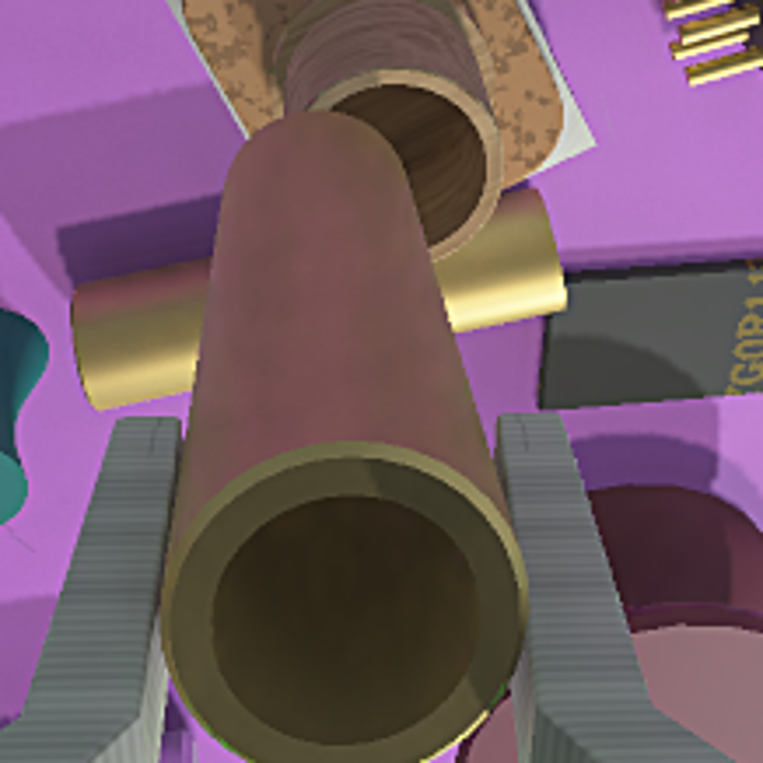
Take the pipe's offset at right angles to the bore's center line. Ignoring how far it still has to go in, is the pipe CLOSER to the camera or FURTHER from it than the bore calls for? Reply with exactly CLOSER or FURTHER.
CLOSER

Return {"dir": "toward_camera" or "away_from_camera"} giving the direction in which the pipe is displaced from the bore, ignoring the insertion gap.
{"dir": "toward_camera"}

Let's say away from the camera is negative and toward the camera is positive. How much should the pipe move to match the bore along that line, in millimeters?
-2 mm

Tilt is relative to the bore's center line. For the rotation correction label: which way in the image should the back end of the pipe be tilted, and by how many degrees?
Left, 2°

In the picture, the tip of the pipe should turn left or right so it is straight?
right

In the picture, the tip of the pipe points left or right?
left

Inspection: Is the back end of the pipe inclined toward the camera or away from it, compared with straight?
The back end is inclined 10° toward the camera.

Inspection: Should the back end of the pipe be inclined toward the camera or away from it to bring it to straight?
The back end should be inclined 10° away from the camera.

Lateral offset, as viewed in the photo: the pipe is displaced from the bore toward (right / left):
Left

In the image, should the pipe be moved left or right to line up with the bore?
Right

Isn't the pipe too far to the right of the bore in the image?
No
